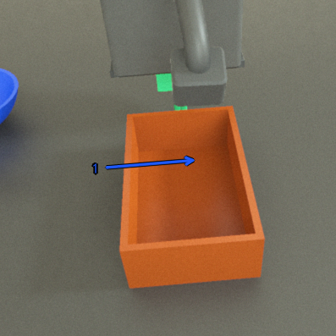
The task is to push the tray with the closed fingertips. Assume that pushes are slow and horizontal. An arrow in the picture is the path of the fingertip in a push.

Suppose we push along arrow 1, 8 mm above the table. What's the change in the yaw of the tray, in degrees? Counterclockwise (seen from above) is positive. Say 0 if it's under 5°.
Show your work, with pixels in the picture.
The push goes from (106, 167) to (192, 160).
In the picture, it goes mostly right.
The center of mass is at (187, 192). Projected to the push's height, it's at (187, 197).
The push's line passes above the center of mass.
Pushing right, above the center of mass, turns it clockwise.
Answer: -37
